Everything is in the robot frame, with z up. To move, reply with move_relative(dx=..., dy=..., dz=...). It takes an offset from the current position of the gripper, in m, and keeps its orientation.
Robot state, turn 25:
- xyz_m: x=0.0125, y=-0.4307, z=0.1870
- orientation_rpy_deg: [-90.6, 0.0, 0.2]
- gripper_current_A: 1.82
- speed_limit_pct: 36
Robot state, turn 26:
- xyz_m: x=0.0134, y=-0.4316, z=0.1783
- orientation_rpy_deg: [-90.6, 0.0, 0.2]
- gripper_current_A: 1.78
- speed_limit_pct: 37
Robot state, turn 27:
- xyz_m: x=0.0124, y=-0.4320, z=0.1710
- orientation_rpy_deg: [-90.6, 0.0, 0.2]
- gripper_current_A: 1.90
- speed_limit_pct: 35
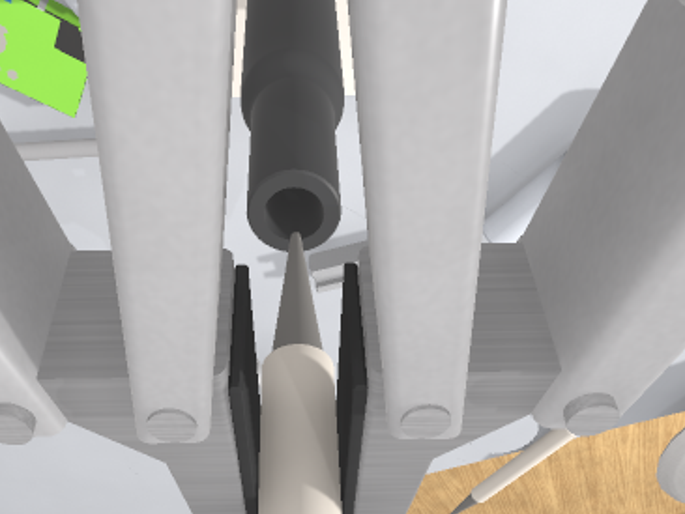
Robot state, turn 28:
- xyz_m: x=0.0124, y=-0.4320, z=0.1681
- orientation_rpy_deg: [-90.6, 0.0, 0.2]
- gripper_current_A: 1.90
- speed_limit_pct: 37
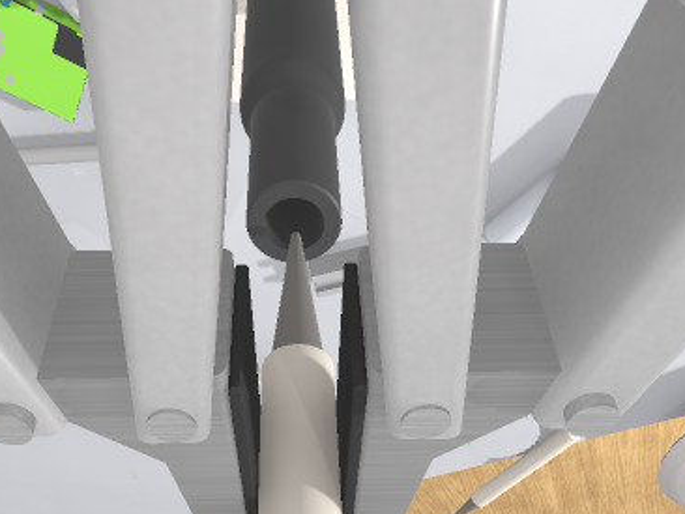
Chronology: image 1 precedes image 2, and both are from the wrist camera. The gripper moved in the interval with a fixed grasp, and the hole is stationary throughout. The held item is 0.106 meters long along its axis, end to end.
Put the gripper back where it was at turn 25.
move_relative(dx=0.0001, dy=0.0013, dz=0.0189)
